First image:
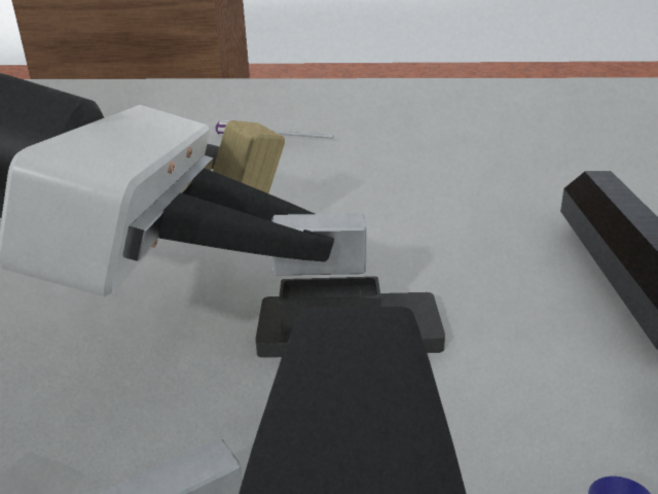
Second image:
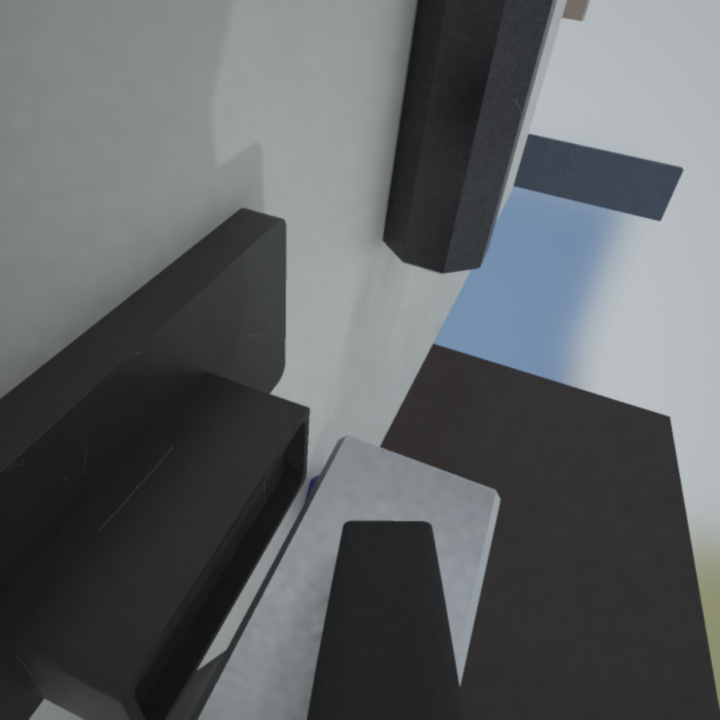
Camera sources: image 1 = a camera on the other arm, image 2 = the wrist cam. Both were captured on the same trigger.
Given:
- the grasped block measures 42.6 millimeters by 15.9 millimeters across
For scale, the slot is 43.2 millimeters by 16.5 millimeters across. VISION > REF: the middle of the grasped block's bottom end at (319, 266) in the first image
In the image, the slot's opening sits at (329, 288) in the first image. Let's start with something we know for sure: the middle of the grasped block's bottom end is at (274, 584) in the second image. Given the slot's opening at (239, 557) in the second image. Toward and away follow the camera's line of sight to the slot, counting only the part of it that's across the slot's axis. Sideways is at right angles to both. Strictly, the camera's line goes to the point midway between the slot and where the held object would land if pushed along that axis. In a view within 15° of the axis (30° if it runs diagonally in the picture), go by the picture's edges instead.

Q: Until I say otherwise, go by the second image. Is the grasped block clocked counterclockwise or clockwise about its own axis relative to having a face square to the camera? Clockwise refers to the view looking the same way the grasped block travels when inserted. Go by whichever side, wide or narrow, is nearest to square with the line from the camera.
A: Clockwise
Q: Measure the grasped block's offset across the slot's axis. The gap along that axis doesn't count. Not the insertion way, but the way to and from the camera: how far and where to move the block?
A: 7.5 mm farther from the camera
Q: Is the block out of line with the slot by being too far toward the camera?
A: Yes
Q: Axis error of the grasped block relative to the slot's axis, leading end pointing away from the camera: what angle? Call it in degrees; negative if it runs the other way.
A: -2
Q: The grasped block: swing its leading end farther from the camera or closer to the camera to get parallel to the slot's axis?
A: Farther
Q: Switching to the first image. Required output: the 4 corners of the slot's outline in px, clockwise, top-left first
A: (284, 280), (375, 277), (377, 296), (281, 298)
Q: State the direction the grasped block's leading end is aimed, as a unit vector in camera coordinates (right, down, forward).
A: [0.02, 0.88, 0.48]
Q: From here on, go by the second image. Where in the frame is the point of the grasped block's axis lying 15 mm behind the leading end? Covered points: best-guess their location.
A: (386, 632)
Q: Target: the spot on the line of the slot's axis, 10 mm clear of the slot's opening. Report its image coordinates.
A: (303, 584)
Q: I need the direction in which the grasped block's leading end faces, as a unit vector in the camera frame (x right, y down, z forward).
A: [-0.93, -0.32, 0.18]
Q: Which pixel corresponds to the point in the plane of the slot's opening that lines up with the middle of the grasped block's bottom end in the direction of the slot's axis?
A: (219, 560)
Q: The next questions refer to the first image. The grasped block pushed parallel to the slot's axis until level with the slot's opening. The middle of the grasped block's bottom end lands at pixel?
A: (320, 281)
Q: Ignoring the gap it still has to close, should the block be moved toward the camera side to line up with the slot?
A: Yes
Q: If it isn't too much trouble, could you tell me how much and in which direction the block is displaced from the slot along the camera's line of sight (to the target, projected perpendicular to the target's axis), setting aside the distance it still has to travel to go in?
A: 6.3 mm away from the camera
